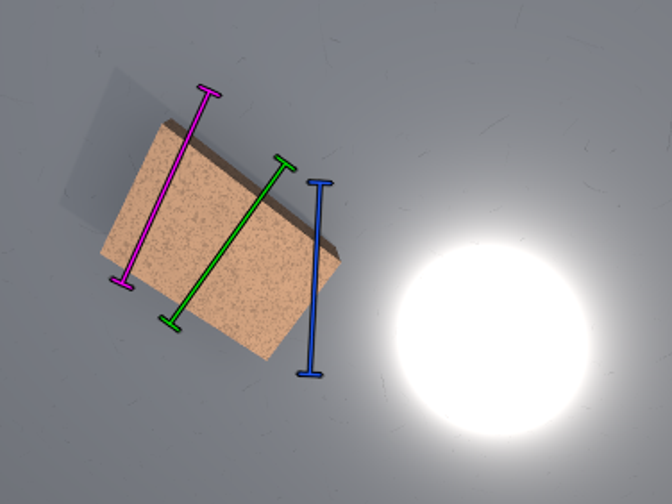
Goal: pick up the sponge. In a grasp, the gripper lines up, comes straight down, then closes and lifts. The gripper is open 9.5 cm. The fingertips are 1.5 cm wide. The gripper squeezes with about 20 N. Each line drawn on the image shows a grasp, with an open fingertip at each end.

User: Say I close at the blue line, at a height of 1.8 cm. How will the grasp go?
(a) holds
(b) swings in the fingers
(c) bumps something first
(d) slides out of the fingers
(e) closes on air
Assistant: d
